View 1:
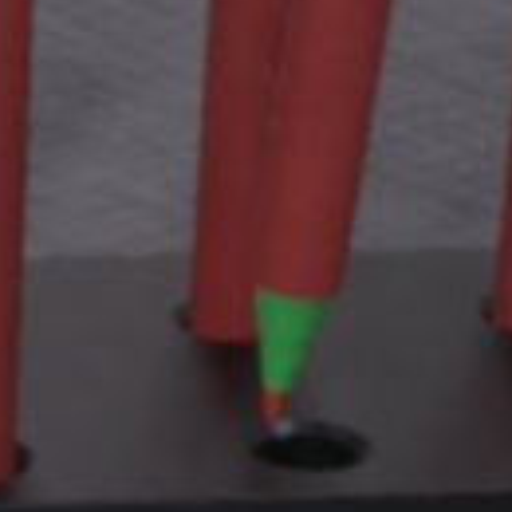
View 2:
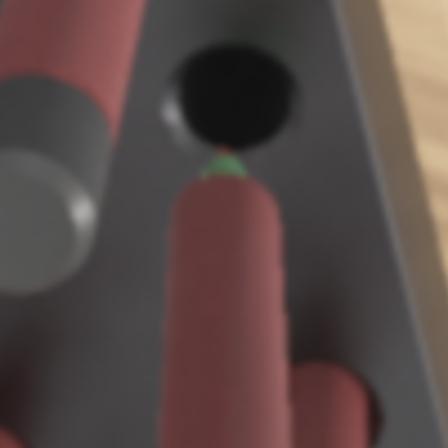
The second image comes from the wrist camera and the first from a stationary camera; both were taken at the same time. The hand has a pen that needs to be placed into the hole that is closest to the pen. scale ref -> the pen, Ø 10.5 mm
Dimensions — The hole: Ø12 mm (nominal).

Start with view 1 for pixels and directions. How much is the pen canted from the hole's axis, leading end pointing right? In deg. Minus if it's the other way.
-4.9

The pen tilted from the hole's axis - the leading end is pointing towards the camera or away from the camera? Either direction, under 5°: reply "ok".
ok

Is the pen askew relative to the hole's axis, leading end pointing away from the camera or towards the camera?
away

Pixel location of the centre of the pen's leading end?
(271, 417)

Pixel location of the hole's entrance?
(306, 445)

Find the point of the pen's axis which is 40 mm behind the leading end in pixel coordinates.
(328, 82)

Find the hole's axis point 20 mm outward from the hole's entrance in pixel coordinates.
(320, 276)

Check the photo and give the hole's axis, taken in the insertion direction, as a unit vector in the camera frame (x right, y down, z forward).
[-0.04, 0.91, 0.40]

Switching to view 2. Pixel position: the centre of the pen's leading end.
(224, 153)

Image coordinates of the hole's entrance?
(233, 105)

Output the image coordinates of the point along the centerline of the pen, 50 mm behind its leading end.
(224, 388)

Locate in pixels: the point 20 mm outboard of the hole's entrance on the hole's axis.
(221, 200)

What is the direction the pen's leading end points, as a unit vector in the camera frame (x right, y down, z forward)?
[0.00, -0.27, 0.96]

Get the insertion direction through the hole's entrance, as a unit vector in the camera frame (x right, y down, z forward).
[0.06, -0.35, 0.94]

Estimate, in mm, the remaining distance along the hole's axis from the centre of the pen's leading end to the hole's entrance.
3 mm

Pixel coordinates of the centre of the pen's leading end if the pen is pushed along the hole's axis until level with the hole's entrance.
(225, 141)

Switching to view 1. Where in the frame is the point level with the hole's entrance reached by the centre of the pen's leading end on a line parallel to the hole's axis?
(269, 440)

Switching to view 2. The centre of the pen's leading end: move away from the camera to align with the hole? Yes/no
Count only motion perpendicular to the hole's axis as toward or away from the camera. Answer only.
no

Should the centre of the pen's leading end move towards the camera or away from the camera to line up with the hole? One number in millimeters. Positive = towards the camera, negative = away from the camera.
4
